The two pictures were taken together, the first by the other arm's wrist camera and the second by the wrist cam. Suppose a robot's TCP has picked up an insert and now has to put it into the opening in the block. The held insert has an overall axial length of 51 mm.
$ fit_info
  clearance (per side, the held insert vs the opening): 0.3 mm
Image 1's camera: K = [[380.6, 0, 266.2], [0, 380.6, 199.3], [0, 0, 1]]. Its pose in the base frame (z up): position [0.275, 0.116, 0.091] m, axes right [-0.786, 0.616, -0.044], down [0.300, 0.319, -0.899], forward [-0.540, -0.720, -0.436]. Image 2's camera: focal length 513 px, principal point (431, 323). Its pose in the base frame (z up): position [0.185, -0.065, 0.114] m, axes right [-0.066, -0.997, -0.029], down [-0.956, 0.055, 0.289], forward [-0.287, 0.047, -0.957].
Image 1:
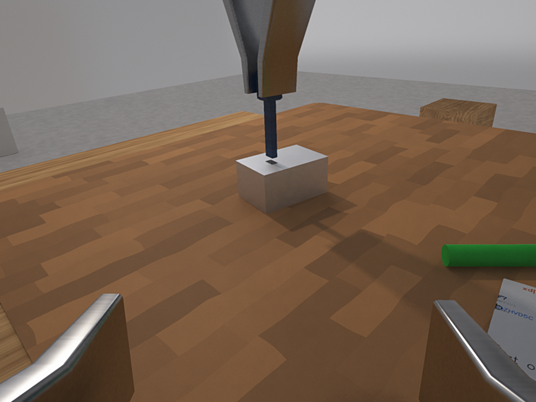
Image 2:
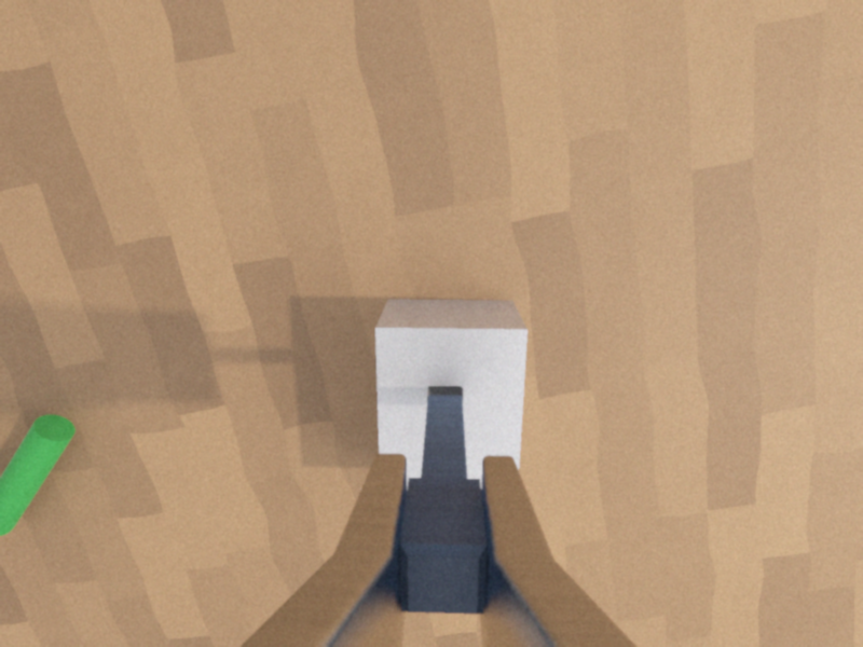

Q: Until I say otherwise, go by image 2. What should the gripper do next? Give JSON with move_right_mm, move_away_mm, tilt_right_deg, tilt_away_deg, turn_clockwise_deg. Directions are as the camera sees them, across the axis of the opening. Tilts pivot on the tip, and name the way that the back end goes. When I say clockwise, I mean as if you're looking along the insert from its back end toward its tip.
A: {"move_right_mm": 0.0, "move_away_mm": -0.1, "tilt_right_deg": 0, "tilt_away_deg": 0, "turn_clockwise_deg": 0}

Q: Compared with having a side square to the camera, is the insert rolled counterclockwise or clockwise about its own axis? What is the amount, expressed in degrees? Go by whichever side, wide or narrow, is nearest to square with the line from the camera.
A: 0°
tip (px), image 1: (271, 156)
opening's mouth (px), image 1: (271, 162)
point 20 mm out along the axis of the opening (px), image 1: (270, 131)
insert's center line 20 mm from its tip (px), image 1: (270, 125)
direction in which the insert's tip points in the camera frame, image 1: [0.04, 0.90, 0.43]
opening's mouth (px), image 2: (445, 395)
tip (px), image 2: (445, 403)
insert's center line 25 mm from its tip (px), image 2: (444, 467)
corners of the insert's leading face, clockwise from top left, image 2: (427, 394), (462, 394), (462, 412), (427, 411)
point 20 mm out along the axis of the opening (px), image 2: (444, 440)
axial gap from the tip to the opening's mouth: 0.004 m
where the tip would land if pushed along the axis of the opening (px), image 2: (445, 396)
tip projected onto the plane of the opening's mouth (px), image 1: (271, 162)
